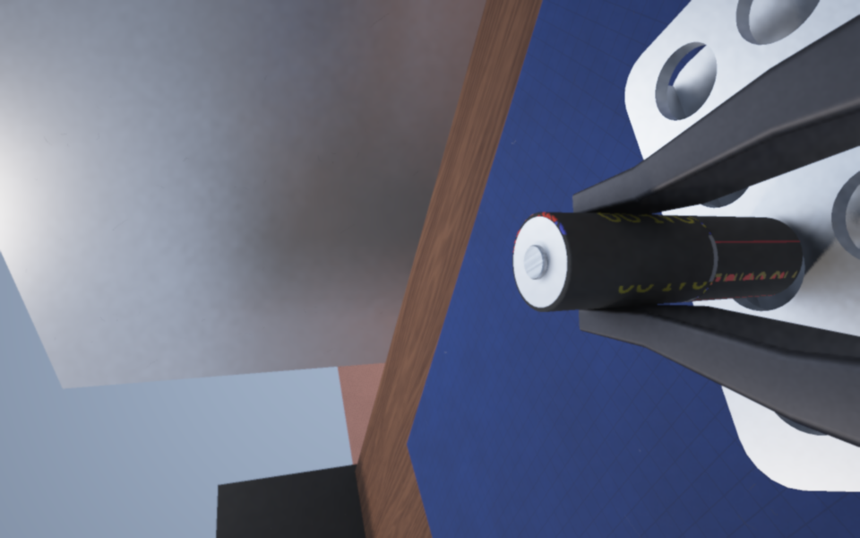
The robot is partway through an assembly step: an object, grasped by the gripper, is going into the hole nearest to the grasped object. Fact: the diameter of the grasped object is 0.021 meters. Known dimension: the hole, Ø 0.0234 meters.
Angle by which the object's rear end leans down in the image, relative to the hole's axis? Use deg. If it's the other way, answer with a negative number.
+1
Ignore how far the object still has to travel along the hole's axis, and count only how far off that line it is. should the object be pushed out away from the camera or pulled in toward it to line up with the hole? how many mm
pushed out away from the camera, 2.2 mm
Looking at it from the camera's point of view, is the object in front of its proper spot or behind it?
front
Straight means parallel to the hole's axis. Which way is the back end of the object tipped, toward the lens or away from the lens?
Toward the lens
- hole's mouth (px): [758, 268]
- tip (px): [760, 256]
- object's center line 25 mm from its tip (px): [692, 258]
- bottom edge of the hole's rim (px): [758, 311]
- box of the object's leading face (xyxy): [723, 217, 803, 296]
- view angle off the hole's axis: 36°
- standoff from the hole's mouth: 2.3 mm
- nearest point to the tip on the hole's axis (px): [752, 268]
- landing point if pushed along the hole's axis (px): [766, 256]
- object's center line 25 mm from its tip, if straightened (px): [689, 257]
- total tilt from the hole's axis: 2°
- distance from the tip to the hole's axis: 3.7 mm
